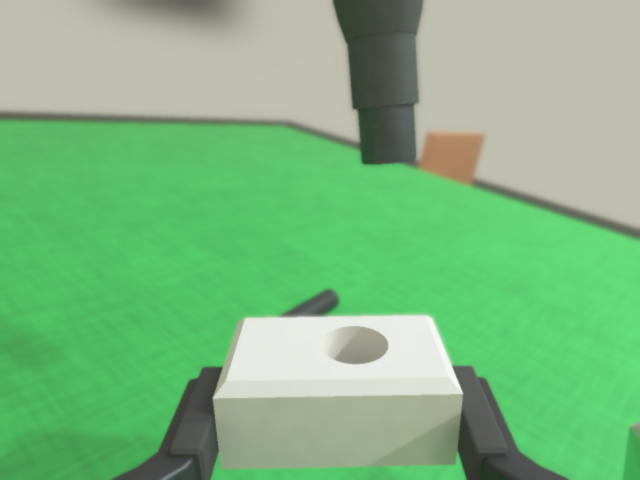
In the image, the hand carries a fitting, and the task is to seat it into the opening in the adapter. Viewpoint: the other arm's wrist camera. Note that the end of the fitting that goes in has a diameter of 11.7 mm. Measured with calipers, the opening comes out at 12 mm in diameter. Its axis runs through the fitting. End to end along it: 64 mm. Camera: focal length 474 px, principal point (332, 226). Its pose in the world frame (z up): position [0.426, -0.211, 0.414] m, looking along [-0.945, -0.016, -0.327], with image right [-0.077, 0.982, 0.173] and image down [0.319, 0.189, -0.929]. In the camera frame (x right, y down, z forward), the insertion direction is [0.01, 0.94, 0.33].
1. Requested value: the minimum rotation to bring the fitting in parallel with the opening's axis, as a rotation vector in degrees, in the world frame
[-5, 7, 1]

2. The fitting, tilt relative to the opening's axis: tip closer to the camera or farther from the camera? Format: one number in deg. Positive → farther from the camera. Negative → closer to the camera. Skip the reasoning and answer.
-7

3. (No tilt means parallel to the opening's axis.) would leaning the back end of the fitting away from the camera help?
no

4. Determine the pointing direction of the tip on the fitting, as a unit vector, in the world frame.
[0.11, 0.27, -0.96]
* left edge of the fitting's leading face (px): (362, 164)

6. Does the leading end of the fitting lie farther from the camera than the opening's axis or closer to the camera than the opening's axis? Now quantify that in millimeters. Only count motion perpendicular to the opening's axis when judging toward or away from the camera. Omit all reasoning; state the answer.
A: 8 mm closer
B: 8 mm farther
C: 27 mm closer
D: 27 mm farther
D

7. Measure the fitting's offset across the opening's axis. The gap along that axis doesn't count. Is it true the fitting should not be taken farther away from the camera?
Yes
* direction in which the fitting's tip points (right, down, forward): [0.09, 0.97, 0.20]

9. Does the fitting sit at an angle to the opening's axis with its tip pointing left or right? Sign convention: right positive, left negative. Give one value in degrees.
5

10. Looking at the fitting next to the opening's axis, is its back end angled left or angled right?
left

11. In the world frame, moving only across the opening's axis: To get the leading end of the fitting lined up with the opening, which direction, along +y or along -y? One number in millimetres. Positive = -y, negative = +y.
6
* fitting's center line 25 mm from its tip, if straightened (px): (392, 33)
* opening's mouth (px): (354, 343)

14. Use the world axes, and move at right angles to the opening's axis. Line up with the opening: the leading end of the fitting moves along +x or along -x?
+x
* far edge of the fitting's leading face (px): (388, 159)

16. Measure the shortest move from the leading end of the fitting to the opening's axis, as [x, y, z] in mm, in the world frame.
[26.4, -6.0, -1.5]
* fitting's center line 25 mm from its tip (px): (380, 35)
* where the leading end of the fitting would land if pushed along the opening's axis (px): (385, 279)
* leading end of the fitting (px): (389, 161)
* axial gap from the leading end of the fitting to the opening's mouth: 27 mm
